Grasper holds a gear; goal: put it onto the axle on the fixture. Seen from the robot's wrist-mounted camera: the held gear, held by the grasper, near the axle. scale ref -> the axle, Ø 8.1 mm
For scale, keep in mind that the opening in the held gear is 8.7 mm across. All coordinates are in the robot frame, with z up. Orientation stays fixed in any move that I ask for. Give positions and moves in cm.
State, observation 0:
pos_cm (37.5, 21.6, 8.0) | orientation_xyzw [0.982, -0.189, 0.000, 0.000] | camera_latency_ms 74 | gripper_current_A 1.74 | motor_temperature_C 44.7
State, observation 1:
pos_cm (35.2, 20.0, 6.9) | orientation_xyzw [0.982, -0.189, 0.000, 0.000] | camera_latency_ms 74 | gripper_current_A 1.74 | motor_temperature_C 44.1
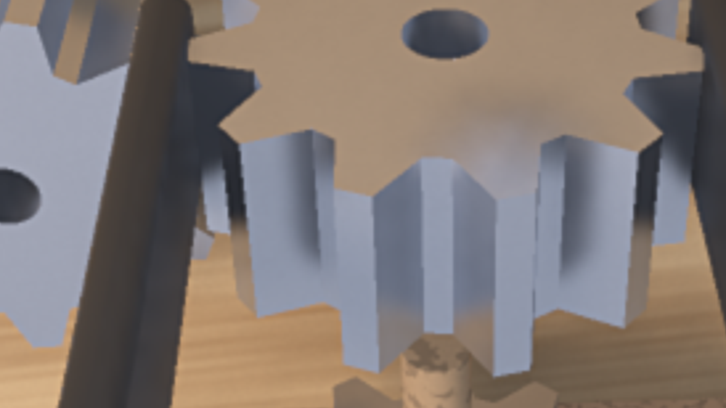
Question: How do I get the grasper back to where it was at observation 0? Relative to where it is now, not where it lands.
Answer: (2.3, 1.6, 1.1)
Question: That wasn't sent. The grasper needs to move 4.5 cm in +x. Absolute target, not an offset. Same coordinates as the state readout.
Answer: (39.7, 20.0, 6.9)
